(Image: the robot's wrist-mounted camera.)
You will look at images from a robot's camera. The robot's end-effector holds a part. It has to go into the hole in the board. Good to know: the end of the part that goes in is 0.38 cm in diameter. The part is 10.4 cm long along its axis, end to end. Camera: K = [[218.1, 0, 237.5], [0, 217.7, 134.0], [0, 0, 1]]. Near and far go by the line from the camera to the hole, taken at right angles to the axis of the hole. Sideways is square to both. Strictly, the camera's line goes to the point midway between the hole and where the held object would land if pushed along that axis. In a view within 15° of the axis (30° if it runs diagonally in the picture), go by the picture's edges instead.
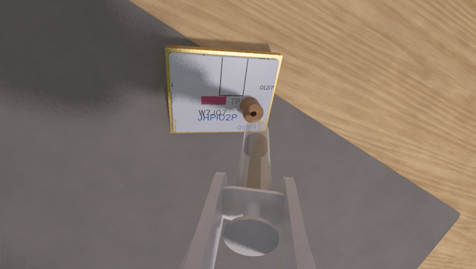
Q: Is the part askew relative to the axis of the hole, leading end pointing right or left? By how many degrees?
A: right, 13°
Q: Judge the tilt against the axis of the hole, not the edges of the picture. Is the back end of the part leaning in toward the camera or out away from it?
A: toward
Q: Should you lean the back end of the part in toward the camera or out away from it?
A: away
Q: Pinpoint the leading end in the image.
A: (257, 121)
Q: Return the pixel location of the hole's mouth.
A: (253, 114)
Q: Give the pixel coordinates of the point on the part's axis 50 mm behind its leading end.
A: (255, 156)
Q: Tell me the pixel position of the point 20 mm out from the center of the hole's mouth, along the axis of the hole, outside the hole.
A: (260, 127)
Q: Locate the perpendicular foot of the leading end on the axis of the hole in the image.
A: (257, 120)
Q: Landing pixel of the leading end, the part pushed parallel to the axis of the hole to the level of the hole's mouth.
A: (253, 114)
